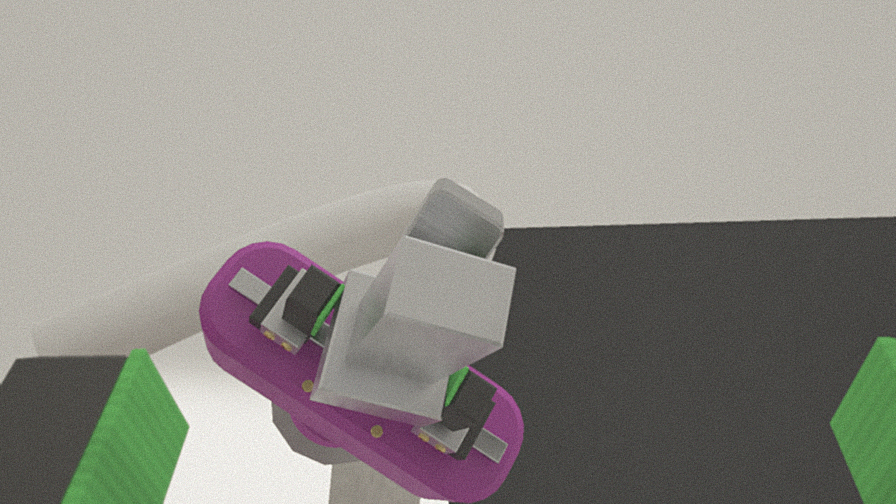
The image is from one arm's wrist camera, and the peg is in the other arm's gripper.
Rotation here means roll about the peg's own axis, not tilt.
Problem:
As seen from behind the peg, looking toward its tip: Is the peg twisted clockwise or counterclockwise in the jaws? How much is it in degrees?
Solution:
19° clockwise
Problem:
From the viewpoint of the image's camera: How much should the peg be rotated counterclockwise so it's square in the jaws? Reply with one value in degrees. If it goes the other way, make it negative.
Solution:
-19
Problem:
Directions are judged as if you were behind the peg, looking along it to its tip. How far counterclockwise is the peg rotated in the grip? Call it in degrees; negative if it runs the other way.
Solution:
-19
